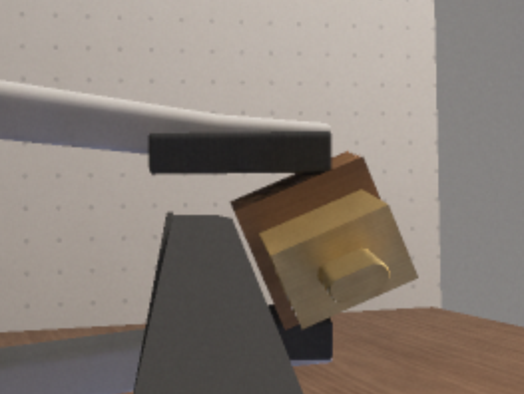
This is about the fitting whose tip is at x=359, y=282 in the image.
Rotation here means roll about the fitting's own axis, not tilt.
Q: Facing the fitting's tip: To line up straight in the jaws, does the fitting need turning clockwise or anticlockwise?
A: clockwise
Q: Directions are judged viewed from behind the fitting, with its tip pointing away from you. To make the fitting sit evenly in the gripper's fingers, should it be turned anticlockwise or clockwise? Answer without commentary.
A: anticlockwise
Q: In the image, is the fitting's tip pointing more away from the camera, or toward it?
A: toward
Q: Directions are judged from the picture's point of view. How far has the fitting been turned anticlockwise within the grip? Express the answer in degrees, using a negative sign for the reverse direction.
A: 22
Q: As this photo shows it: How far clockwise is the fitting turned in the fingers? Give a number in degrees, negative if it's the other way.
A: -22
